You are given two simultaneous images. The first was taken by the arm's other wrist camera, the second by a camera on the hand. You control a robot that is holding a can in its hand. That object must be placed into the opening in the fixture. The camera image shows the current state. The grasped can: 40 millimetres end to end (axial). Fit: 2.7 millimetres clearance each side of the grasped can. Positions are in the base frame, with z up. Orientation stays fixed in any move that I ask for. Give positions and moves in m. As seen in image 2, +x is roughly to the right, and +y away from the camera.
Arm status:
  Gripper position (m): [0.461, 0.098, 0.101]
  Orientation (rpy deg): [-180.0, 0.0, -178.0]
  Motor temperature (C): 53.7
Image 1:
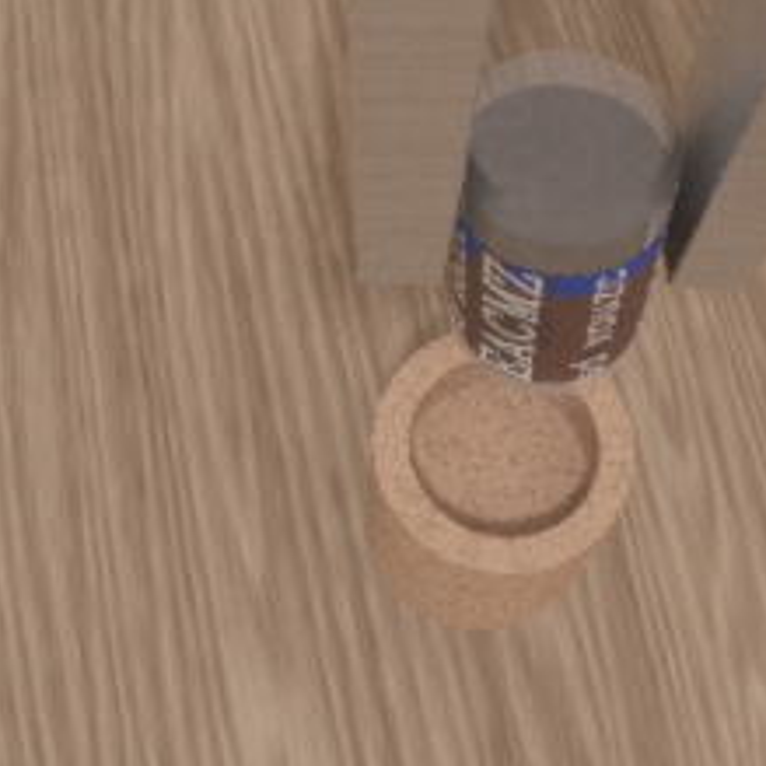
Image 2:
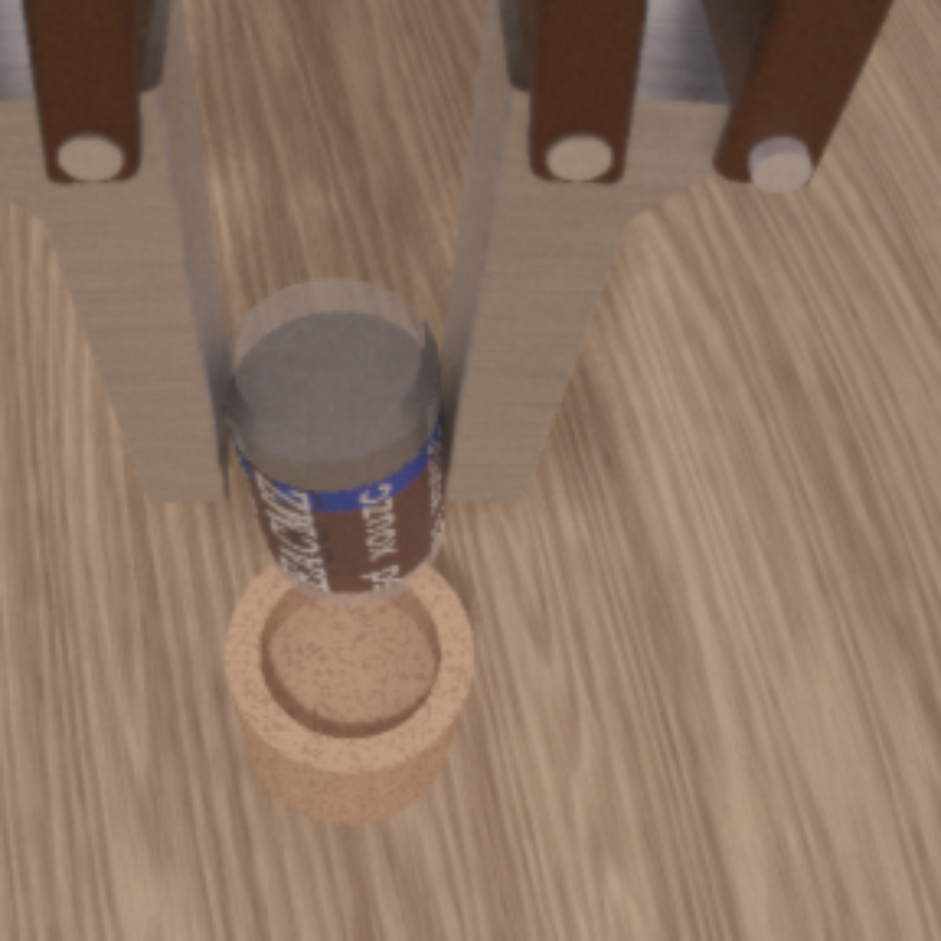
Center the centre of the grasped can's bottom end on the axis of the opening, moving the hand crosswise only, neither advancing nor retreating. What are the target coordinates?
[0.461, 0.095, 0.101]

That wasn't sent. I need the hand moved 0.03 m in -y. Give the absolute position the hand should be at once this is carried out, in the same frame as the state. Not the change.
[0.461, 0.068, 0.101]

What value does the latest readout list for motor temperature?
53.7 C
